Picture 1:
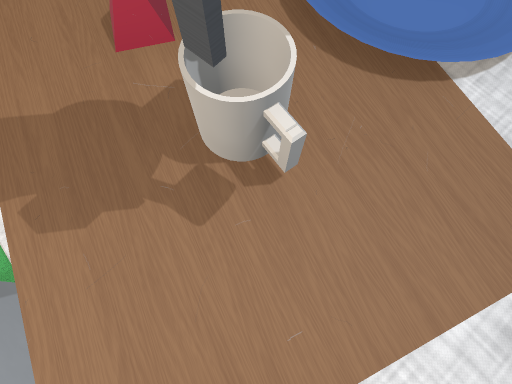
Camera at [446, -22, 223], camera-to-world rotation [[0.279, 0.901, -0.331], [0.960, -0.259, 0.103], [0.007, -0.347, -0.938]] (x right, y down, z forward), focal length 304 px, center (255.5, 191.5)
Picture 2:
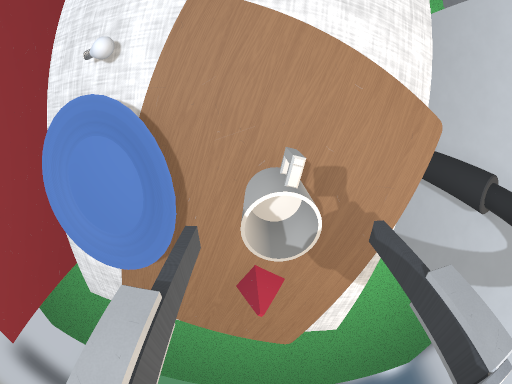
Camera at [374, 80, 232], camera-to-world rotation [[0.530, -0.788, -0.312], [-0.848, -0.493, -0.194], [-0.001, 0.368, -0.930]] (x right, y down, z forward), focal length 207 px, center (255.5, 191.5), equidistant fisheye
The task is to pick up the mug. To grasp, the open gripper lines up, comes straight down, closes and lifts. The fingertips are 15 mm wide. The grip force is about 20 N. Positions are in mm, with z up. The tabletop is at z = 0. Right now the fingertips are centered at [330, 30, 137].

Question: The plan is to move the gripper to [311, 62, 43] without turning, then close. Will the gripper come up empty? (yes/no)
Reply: yes

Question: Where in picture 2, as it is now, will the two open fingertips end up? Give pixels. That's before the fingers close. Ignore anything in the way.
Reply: [186, 181] and [288, 179]

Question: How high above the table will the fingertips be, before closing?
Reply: 43 mm
